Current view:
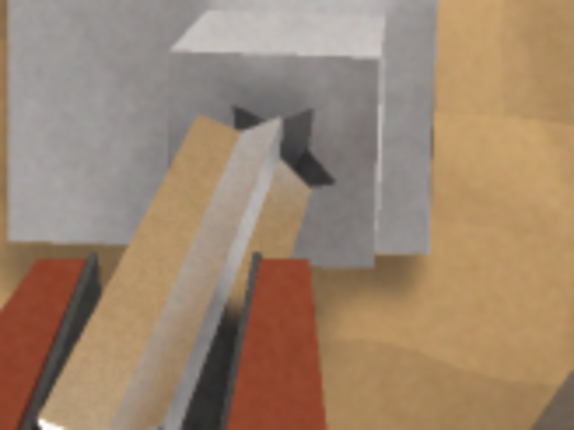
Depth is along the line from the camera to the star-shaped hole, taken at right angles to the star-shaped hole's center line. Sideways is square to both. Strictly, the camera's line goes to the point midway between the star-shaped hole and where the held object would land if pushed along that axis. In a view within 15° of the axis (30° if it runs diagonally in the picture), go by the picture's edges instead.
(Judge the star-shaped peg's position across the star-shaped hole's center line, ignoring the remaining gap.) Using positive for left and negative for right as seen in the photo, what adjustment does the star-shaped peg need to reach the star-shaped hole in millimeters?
-2.8 mm

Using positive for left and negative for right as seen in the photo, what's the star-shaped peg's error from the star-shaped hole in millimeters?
+2.8 mm

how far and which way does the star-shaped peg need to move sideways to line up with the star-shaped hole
2.8 mm right

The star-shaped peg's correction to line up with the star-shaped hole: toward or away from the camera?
Away

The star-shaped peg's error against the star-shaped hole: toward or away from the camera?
Toward

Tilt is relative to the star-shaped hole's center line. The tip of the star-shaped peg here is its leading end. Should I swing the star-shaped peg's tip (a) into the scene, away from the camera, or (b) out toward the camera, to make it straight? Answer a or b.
a

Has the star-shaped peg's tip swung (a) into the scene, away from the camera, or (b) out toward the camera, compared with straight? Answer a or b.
b

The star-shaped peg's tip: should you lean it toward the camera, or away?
away
